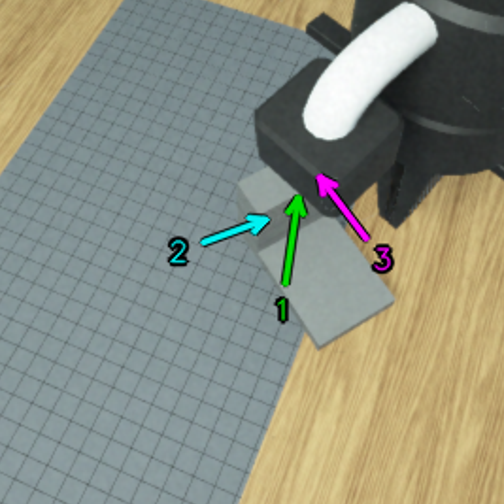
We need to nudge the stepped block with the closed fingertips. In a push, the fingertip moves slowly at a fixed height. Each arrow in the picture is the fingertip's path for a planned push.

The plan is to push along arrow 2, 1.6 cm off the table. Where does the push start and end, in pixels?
From (203, 242) to (265, 219)

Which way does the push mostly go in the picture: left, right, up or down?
right

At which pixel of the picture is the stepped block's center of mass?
(298, 226)

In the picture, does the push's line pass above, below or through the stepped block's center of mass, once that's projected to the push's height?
Above it

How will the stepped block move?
It slides, and turns clockwise by about 15° (seen from above).
